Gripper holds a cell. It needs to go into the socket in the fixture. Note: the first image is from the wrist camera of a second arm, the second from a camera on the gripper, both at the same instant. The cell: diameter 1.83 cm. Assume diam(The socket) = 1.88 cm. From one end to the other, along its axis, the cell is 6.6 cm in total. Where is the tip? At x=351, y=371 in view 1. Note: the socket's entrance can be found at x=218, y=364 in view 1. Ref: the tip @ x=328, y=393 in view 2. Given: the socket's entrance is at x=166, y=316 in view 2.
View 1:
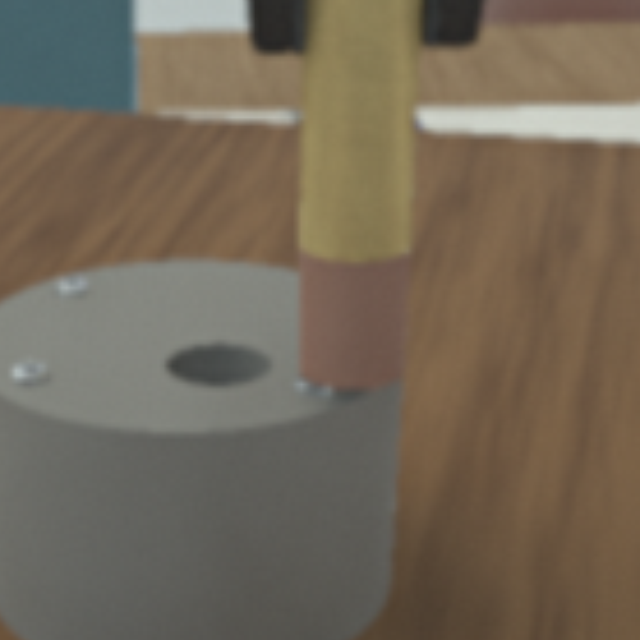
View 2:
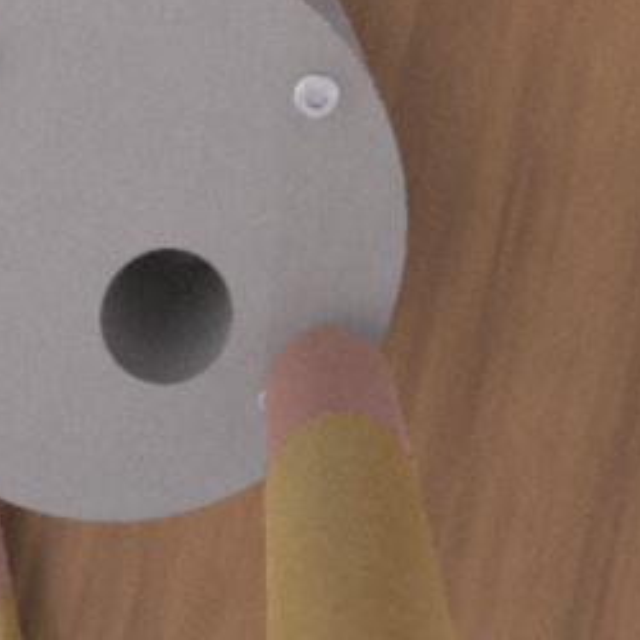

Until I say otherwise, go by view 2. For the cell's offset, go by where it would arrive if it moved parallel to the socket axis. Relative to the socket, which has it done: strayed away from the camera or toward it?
away
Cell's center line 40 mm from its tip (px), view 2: x=355, y=603
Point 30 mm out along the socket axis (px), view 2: x=148, y=452

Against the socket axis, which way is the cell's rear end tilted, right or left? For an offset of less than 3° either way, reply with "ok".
ok

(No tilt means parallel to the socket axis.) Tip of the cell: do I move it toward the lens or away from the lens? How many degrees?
Toward the lens, 2°

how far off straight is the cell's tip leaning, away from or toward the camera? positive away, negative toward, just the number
+2°
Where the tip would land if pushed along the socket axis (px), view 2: x=327, y=382
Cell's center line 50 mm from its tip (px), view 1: x=360, y=67
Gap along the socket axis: 3 mm
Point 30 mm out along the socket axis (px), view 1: x=218, y=196
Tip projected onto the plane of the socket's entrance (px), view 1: x=350, y=385
